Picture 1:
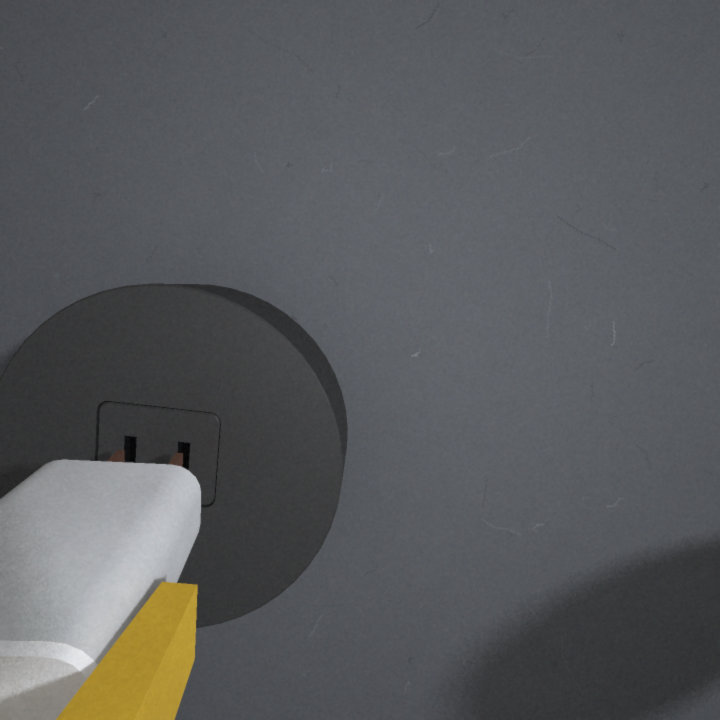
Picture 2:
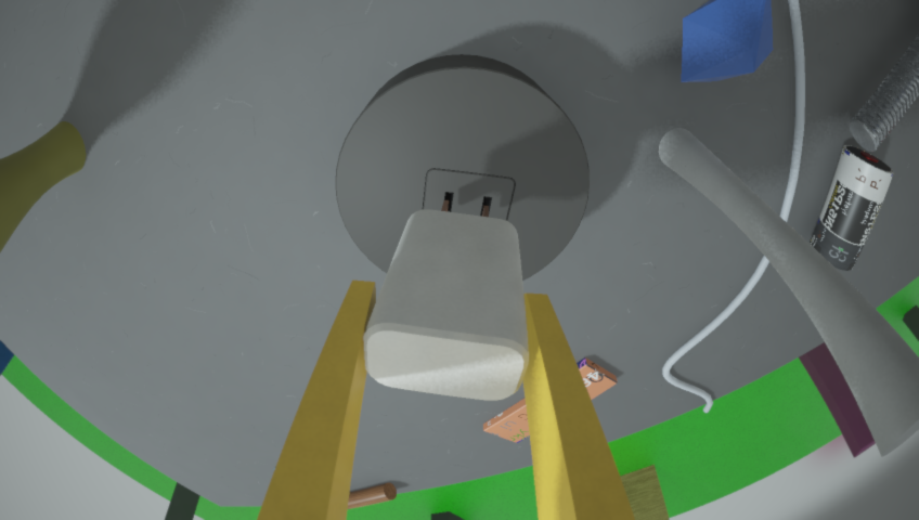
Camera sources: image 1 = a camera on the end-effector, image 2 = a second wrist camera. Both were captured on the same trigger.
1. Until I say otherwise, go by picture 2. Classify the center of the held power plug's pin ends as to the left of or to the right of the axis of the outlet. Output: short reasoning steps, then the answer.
Tip at (465, 211), outlet at (467, 204)
Gap along the axis ≈ 5.3 mm
Pushed straight in, it lands at (464, 203)
Its miss has a component of 2.4 px to the left
Scale that way ≈ 3.03 px/mm
Offset = 2.4 / 3.03 = 0.8 mm
Answer: Left

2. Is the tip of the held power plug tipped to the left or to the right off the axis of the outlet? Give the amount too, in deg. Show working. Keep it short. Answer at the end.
Tip at (465, 211)
50 mm back along its center line: (451, 312)
If it were straight, that would be at (472, 324)
The difference has a component of 20.2 px to the left
At about 4.6 px/mm, that's 20.2 / 4.6 = 4.4 mm
Its tail end leans asin(4.4 / 50) = 5° that way, so its tip points to the right
Answer: Right, 5°

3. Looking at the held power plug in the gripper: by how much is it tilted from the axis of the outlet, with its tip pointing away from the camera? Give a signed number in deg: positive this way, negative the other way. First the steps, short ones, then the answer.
Tip at (465, 211)
50 mm back along its center line: (451, 312)
If it were straight, that would be at (472, 324)
The difference has a component of 12.0 px nearer to the camera
At about 3.27 px/mm, that's 12.0 / 3.27 = 3.7 mm
Its tail end leans asin(3.7 / 50) = 4° that way, so its tip points further from the camera
Answer: 4

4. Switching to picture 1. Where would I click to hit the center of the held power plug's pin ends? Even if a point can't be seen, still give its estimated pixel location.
(150, 463)

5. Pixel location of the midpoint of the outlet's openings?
(156, 454)

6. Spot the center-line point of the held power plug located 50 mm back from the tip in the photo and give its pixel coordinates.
(33, 613)

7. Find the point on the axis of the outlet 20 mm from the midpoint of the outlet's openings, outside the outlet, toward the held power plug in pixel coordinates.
(116, 487)

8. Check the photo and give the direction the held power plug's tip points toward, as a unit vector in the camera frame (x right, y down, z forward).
[-0.08, -0.20, 0.98]

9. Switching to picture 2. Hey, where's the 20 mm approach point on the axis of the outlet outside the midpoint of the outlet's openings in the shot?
(469, 237)

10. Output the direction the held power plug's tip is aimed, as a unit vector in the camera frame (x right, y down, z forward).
[0.09, -0.54, 0.83]

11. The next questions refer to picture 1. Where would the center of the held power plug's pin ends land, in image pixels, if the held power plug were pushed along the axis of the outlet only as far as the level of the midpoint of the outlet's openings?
(160, 456)
